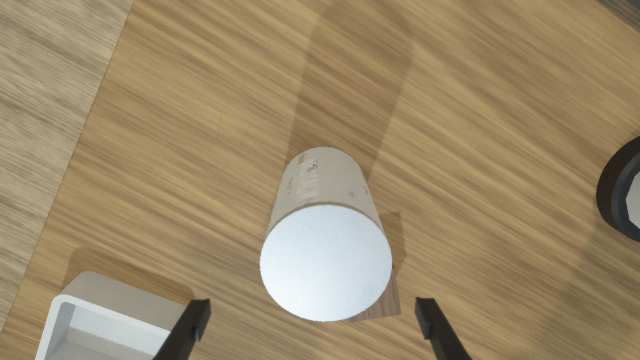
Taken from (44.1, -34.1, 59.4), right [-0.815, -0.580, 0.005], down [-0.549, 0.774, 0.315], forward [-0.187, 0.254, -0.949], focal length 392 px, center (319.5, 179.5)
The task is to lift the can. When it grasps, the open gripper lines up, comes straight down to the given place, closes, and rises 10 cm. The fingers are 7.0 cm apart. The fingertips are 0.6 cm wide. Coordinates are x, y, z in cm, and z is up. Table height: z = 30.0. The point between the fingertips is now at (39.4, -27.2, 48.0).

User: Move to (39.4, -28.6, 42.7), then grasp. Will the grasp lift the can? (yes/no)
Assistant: no
